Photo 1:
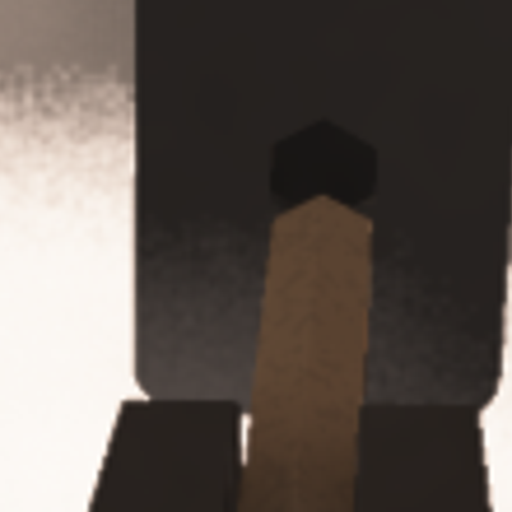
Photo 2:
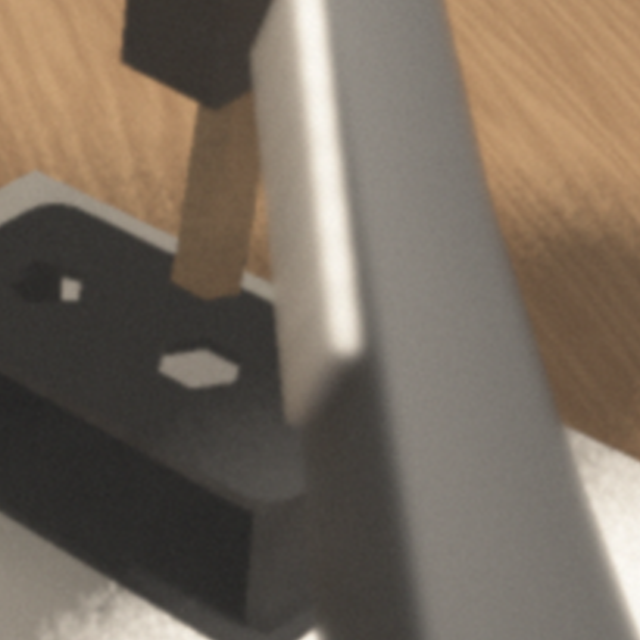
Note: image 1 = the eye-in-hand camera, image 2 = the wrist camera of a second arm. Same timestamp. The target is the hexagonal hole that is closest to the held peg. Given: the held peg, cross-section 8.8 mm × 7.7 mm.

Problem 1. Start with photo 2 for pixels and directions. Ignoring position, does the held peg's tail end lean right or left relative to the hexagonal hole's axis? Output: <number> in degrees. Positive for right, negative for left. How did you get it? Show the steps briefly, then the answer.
Tip at (208, 277)
20 mm back along its center line: (231, 130)
If it were straight, that would be at (218, 123)
The difference has a component of 12.7 px right
At about 9.39 px/mm, that's 12.7 / 9.39 = 1.4 mm
Its tail end leans asin(1.4 / 20) = 4° that way, so its tip points left
=> 4

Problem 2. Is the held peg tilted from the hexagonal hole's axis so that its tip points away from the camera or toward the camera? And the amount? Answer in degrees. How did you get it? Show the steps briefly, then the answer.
Tip at (208, 277)
20 mm back along its center line: (231, 130)
If it were straight, that would be at (218, 123)
The difference has a component of 5.5 px toward the camera
At about 4.51 px/mm, that's 5.5 / 4.51 = 1.2 mm
Its tail end leans asin(1.2 / 20) = 3° that way, so its tip points away from the camera
=> Away, 3 degrees

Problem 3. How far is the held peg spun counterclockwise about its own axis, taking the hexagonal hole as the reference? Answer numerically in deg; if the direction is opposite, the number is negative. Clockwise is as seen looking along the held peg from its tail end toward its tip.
2
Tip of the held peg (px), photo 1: (322, 241)
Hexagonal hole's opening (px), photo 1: (323, 174)
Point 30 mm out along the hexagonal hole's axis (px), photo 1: (306, 365)
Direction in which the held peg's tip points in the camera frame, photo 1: [0.01, -0.35, 0.94]
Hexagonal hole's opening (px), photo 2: (199, 362)
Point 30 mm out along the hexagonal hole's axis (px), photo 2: (215, 136)
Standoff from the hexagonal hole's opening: 11.4 mm
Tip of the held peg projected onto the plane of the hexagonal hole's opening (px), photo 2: (202, 361)
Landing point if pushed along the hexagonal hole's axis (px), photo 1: (328, 175)
